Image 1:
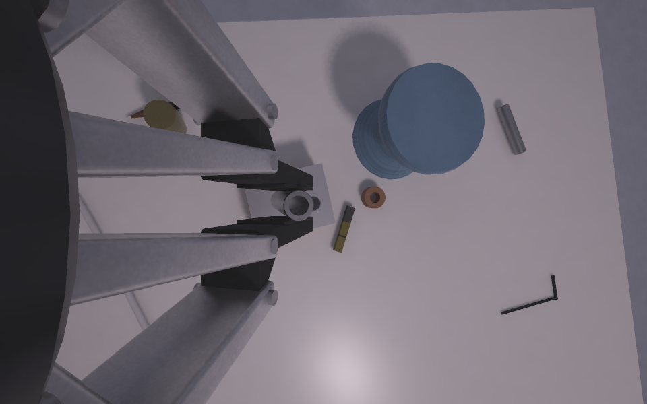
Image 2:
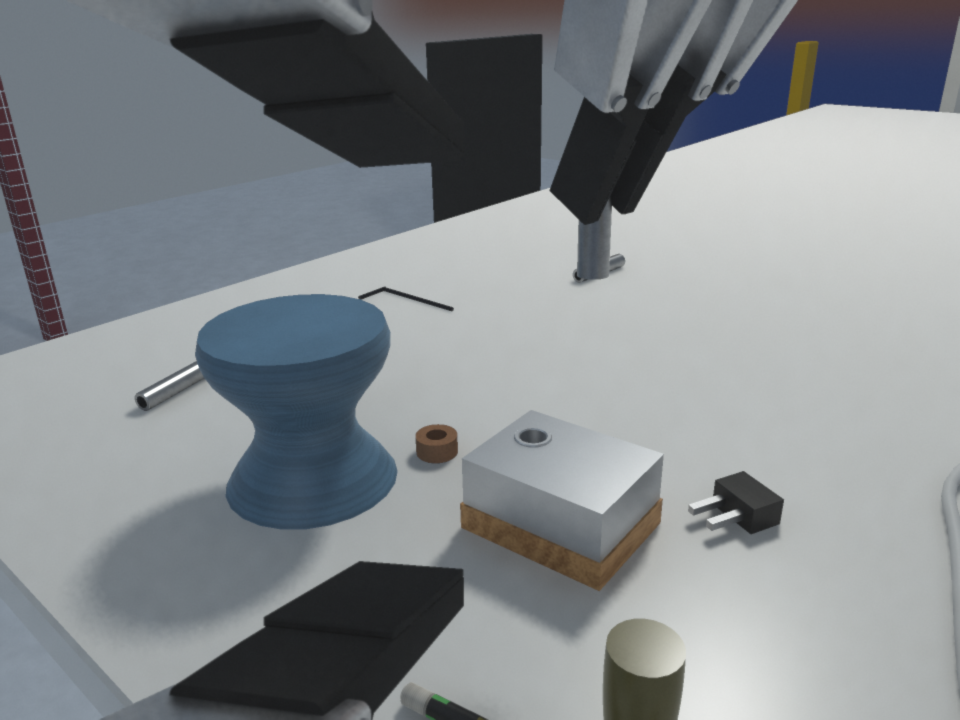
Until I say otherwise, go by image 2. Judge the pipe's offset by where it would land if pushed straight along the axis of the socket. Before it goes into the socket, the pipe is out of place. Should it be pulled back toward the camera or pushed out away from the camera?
Pushed out
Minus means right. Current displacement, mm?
-22.0 mm
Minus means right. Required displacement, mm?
22.0 mm
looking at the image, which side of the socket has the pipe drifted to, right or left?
right
